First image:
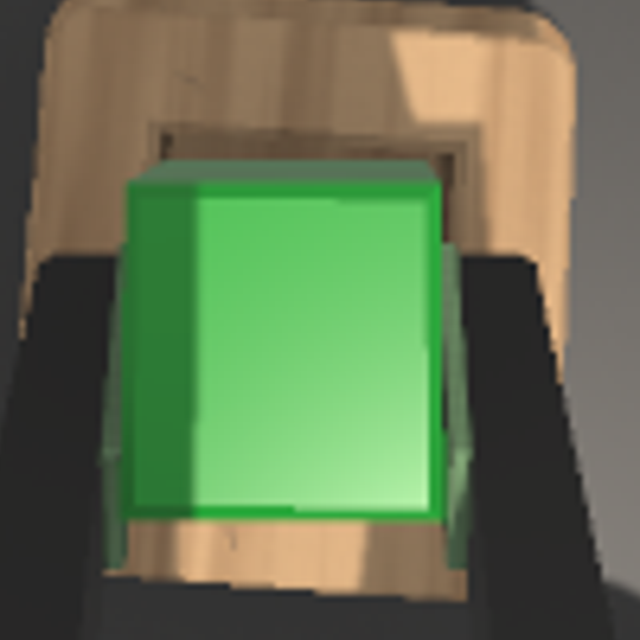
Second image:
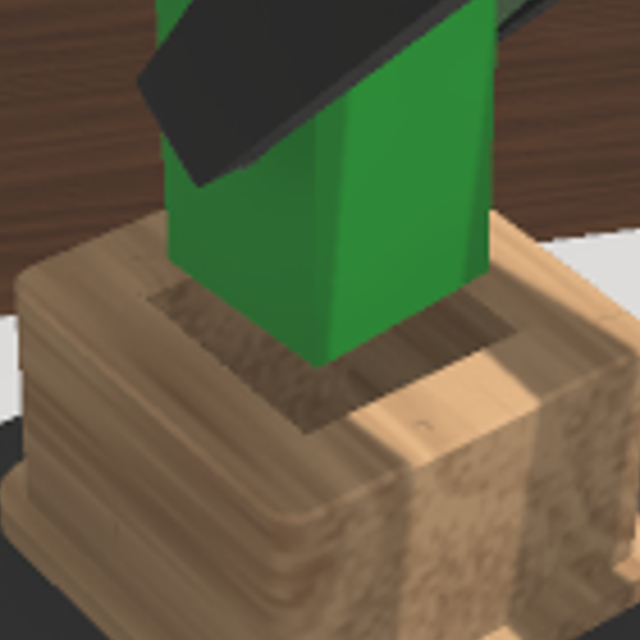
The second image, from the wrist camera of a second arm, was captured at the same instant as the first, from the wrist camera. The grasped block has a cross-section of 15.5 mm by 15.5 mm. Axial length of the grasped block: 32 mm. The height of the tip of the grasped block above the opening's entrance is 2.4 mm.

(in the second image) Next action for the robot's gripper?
Turn the grasped block 4° clockwise, as seen from its tail end. Then slide it straight in.
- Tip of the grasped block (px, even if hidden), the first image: (296, 292)
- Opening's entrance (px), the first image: (297, 298)
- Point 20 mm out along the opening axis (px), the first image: (297, 333)
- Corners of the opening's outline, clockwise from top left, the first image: (159, 132), (455, 153), (438, 469), (134, 447)
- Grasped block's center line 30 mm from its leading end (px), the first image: (282, 347)
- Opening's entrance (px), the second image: (333, 305)
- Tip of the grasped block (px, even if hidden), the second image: (328, 274)
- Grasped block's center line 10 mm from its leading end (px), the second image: (327, 157)
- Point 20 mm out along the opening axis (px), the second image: (337, 64)
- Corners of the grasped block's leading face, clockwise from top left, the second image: (184, 269), (337, 188), (472, 280), (318, 367)
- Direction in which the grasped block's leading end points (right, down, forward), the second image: [-0.02, 0.78, 0.63]
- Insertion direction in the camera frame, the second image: [-0.04, 0.79, 0.62]
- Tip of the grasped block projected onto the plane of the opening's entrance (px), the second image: (327, 302)
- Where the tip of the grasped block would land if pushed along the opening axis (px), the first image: (296, 289)
